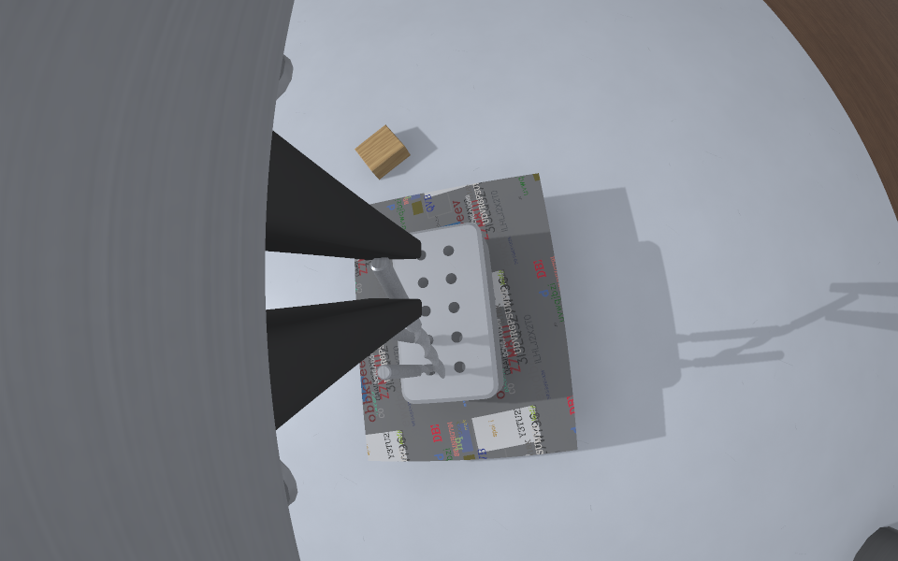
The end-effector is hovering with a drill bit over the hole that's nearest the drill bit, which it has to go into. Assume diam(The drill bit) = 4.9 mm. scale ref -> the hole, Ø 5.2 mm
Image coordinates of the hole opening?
(459, 367)
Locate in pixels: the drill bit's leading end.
(441, 373)
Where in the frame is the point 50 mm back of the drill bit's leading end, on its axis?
(404, 309)
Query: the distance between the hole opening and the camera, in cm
17.1 cm
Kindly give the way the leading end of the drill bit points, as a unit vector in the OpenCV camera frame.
[0.19, 0.58, 0.79]
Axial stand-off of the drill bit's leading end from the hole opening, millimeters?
Can't tell exactly when looking along the axis: about 4 to 22 mm. A look from the side would settle it.
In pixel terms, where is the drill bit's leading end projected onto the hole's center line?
(450, 367)
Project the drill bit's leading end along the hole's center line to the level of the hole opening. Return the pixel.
(451, 372)
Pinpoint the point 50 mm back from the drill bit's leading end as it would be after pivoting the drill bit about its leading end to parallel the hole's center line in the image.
(396, 378)
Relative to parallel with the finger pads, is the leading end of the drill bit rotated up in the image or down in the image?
Down
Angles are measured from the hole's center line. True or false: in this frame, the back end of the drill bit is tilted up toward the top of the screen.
True
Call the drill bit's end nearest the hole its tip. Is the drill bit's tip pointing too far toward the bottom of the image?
Yes
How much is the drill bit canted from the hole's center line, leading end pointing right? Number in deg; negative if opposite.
-0.8
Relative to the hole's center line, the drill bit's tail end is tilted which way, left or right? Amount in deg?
Right, 0.8 deg
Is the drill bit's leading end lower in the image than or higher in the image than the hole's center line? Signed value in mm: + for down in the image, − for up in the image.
2.4
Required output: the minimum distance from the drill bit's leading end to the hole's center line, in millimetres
4.5 mm
